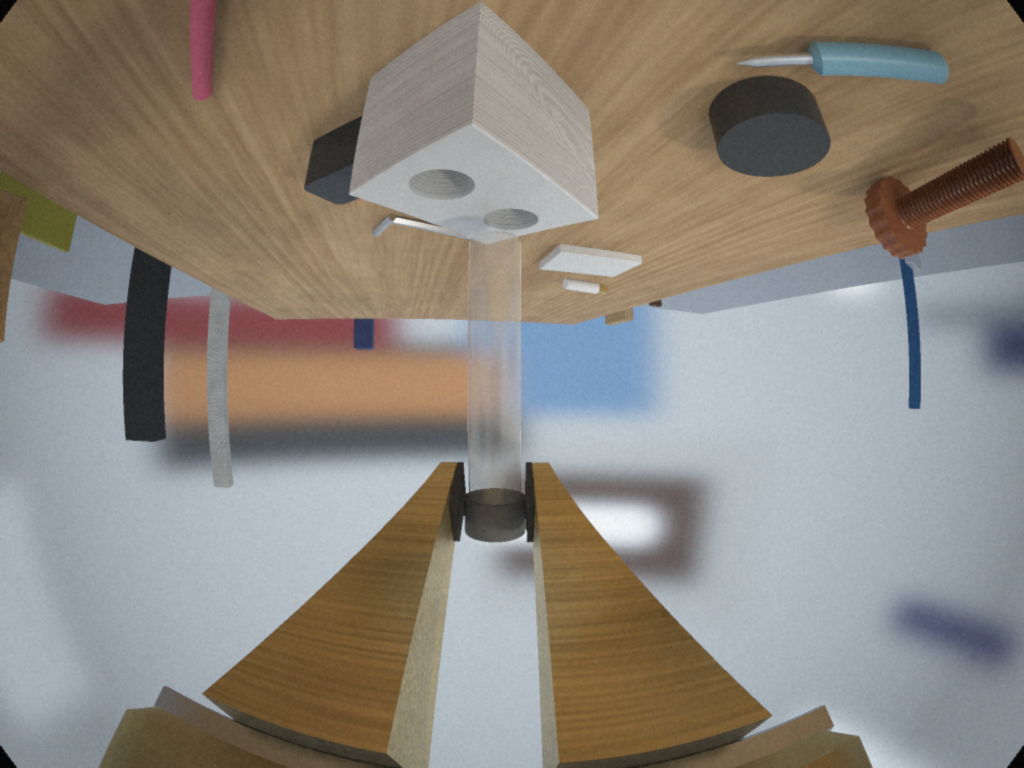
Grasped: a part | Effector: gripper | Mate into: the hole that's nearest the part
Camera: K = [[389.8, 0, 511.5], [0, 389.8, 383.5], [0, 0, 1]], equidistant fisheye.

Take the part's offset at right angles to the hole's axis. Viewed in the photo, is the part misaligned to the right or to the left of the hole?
Left
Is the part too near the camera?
Yes
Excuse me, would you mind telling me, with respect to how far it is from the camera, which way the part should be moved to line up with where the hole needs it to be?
Farther from the camera
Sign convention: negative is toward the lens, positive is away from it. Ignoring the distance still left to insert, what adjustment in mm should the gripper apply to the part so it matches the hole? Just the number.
3.3
